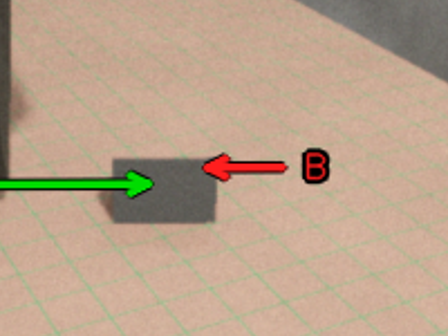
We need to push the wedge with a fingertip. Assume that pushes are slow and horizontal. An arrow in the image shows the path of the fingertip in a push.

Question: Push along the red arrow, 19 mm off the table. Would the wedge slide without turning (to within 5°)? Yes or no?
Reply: No
